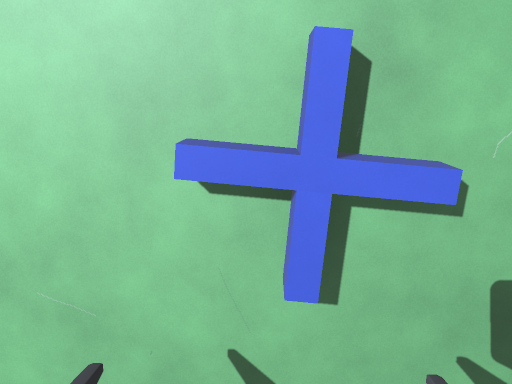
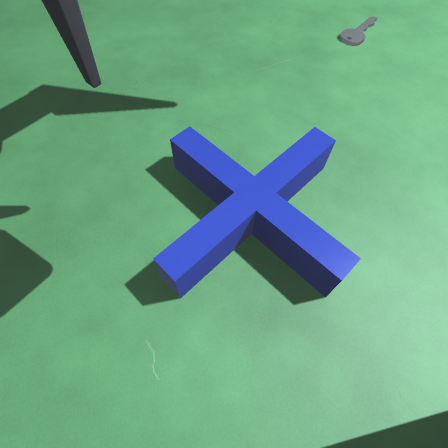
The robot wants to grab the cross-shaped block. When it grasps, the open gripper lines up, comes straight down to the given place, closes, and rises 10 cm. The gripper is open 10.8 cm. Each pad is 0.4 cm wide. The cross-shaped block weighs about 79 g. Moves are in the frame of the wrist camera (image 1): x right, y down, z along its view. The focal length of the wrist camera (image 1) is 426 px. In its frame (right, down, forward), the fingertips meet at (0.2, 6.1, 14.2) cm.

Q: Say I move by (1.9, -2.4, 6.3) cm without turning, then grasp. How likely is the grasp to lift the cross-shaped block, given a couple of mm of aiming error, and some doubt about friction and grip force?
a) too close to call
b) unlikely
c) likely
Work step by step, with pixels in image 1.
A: Open fingertips: (188, 264) and (413, 271)
Their height above the table: 1.2 cm
Way in: clear.
The fingers overlap it by 1.3 cm from their tips.
Width at the pads: 1.5 cm
Once gripped, the pads press on it about 5° from head-on.
Weight: about 79 g
Center of mass: (313, 169), 4.8 cm horizontally from the middle of where it's gripped
The pads can hold that.
Answer: c

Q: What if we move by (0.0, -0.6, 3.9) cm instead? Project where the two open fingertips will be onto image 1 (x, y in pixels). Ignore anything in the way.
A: (135, 316) and (389, 324)
